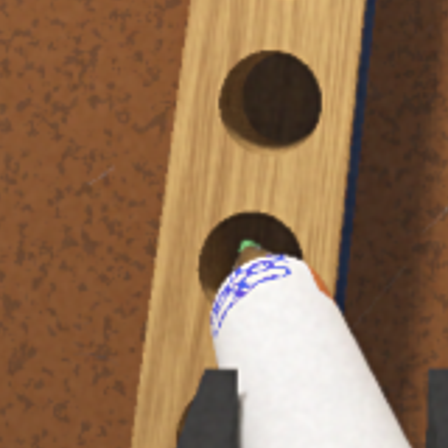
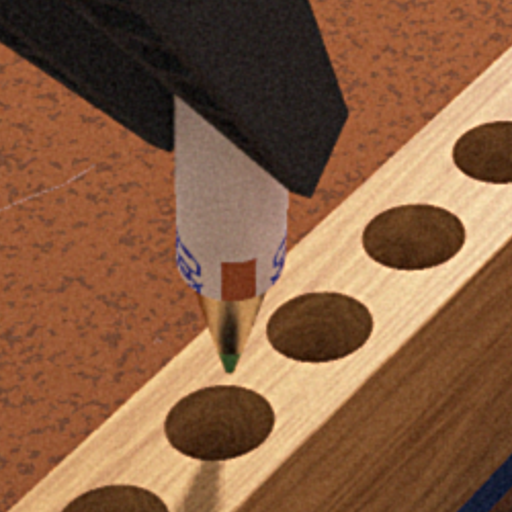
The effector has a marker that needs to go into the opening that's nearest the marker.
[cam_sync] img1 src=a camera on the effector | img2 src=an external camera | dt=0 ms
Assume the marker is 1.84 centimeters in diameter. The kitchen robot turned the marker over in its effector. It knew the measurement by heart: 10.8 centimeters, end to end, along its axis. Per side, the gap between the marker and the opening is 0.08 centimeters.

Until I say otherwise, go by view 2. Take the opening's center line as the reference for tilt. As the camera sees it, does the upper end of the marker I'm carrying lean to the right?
Yes
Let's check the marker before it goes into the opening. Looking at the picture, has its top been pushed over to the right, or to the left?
Right
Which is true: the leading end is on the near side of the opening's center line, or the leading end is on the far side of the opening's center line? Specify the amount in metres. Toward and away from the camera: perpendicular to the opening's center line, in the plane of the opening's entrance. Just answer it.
Far side, 0.004 m
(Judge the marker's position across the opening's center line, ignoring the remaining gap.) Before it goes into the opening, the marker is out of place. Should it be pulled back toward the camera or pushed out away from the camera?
Pulled back
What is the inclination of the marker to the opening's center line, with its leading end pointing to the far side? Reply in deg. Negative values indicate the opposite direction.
+14.6
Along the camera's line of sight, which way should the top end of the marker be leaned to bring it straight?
Away from the camera
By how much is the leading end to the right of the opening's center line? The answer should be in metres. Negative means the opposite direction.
+0.003
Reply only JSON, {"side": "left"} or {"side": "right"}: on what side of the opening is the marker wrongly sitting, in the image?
{"side": "right"}
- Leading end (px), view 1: (246, 245)
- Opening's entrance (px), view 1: (251, 266)
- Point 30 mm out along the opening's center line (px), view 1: (232, 300)
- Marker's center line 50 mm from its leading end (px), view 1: (288, 362)
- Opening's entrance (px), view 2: (219, 422)
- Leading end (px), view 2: (229, 370)
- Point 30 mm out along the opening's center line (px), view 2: (201, 296)
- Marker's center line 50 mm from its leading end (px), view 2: (231, 201)
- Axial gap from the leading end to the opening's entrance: 0.009 m
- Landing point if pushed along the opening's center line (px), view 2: (234, 405)
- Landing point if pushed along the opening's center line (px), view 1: (251, 238)
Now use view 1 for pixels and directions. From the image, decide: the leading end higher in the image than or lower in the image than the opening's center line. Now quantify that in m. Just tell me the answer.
Higher, 0.005 m
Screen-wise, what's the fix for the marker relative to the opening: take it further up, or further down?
Take it further down on the screen.
